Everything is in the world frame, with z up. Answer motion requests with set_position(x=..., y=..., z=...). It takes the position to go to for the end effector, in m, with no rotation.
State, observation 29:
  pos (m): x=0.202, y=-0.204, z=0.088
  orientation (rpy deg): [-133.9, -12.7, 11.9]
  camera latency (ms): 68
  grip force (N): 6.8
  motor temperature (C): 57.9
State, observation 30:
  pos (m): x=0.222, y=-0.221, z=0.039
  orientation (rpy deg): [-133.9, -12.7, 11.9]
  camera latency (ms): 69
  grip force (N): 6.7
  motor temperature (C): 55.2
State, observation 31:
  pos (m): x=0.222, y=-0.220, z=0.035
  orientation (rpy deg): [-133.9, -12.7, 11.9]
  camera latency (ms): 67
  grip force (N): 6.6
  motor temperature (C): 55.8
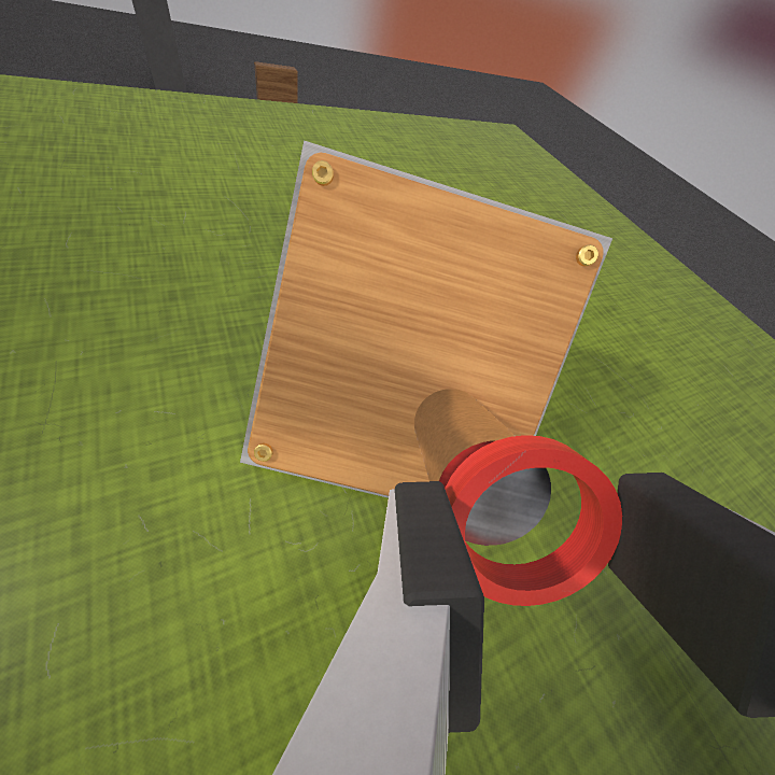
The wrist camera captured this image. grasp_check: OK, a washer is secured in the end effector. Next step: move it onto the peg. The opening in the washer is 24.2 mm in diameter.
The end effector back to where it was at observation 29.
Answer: set_position(x=0.202, y=-0.204, z=0.088)
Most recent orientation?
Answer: [-133.9, -12.7, 11.9]
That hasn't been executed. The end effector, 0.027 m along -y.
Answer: set_position(x=0.222, y=-0.247, z=0.035)
